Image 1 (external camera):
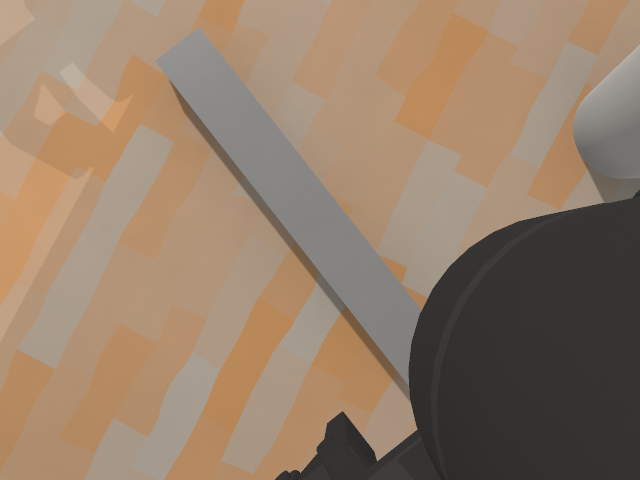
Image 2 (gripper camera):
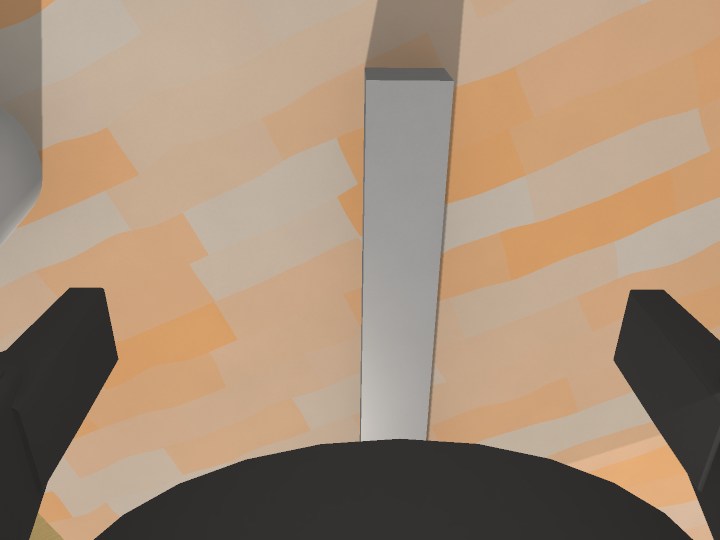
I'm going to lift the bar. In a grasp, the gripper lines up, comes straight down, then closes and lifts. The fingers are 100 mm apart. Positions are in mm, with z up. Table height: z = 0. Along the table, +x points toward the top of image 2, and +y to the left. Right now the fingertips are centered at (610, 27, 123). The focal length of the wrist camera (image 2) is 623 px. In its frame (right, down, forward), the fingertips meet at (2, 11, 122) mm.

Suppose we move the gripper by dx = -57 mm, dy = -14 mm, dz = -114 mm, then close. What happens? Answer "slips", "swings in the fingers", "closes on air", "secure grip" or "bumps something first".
secure grip

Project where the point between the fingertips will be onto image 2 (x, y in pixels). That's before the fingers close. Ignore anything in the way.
(394, 292)

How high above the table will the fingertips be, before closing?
9 mm

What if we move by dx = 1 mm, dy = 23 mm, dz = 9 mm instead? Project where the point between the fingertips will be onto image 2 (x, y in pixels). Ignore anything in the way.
(243, 350)

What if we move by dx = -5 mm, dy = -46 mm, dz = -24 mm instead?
(563, 289)

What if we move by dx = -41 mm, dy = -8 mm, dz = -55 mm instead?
(387, 341)

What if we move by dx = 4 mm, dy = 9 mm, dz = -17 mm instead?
(327, 267)

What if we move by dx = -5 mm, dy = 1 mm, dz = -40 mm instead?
(360, 257)

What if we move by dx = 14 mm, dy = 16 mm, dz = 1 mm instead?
(283, 265)

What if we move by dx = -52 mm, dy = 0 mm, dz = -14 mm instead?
(364, 469)

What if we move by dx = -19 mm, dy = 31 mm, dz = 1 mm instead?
(217, 405)
